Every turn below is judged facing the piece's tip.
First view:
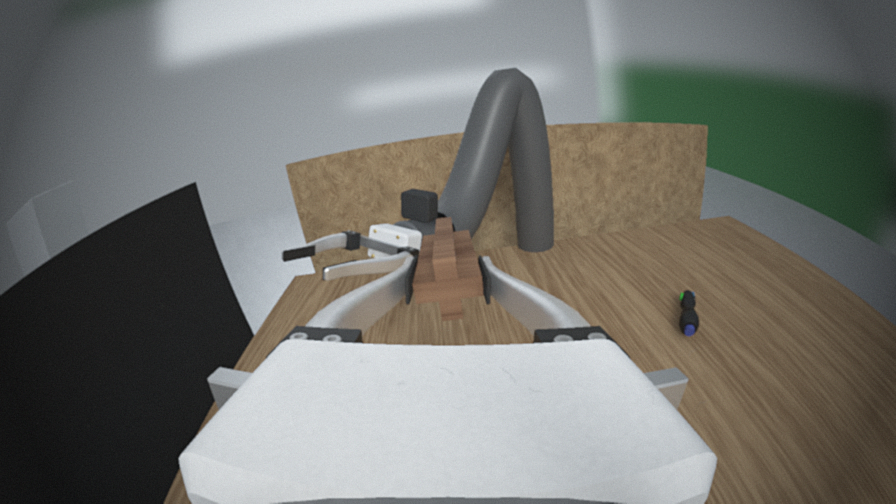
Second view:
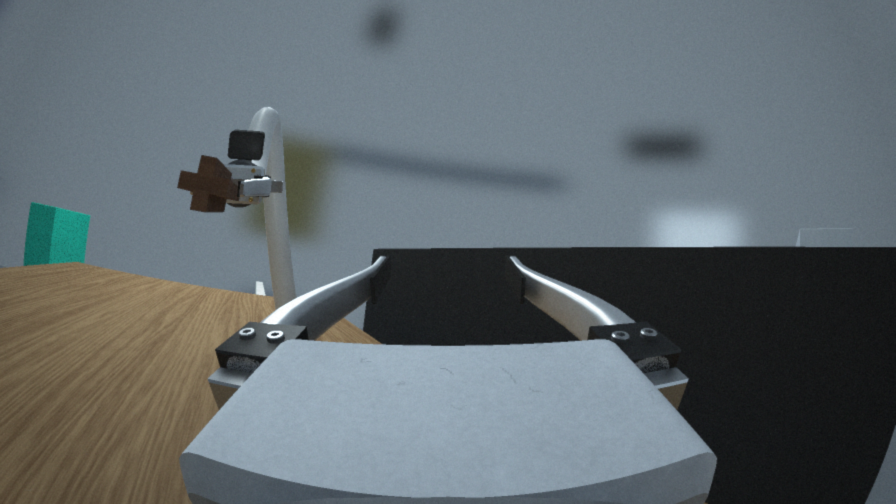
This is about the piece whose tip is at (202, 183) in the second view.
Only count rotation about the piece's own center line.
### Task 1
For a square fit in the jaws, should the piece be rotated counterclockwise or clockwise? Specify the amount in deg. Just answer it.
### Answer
7 degrees counterclockwise
